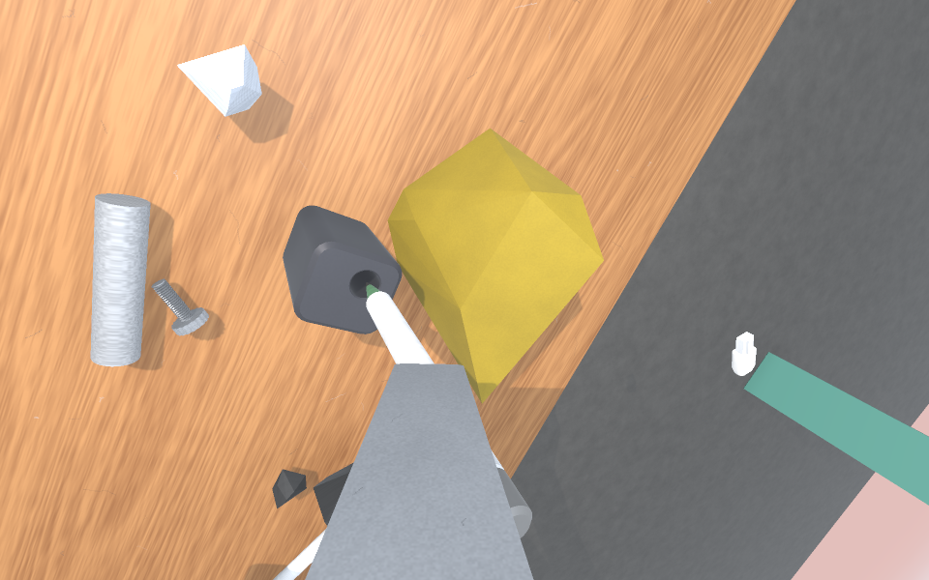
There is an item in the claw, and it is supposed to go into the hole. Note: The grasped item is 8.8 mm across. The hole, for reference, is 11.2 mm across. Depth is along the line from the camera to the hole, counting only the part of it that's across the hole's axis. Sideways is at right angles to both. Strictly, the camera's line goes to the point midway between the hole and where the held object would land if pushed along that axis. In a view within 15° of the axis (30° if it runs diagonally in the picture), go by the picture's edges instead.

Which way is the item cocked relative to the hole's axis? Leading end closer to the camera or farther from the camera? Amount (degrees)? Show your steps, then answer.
If it were straight, the item would be seen about 26° from end-on
It's seen about 26° from end-on
Its back end leans 26 - 26 = 0°
Final answer: 0 deg
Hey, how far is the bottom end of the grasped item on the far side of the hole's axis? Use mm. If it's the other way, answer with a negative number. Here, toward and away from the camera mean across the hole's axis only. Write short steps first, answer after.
Leading end at [367, 283], hole at [365, 284]
Gap along the axis ≈ 0.1 mm
Pushed straight in, it lands at [366, 283]
Its miss has a component of 1.0 px closer to the camera
Scale that way ≈ 2.41 px/mm
Offset = 1.0 / 2.41 = 0.4 mm
Final answer: -0.4
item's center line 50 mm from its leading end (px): [406, 349]
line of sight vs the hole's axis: 26 deg
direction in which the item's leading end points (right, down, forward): [-0.40, -0.39, 0.83]
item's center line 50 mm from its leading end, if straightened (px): [406, 349]
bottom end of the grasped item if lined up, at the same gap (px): [365, 285]
